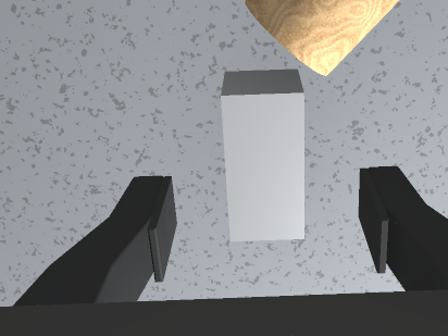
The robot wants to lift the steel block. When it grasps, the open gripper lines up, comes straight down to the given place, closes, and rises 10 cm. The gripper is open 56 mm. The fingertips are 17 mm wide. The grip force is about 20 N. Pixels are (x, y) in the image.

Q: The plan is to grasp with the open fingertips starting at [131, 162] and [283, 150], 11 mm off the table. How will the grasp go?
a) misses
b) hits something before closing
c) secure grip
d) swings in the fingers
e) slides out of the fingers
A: b
